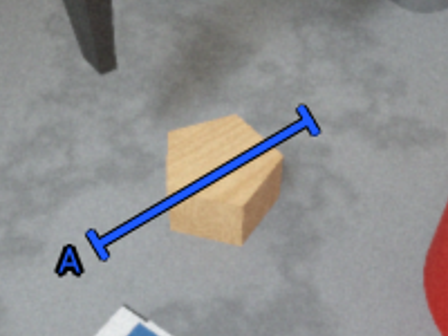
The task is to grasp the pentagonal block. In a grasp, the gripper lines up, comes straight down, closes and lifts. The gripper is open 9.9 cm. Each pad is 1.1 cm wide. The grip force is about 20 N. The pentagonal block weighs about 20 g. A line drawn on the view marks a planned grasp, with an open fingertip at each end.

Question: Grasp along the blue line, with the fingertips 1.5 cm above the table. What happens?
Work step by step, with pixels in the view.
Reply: Open fingertips: [97, 245] and [308, 120]
Way in: clear.
The fingers overlap it by 1.0 cm from their tips.
Width at the pads: 4.2 cm
Once gripped, the pads press on it head-on.
Weight: about 20 g
Center of mass: [219, 179], 0.2 cm horizontally from the middle of where it's gripped
The pads can hold that.
Answer: It's held firmly, and lifts cleanly.
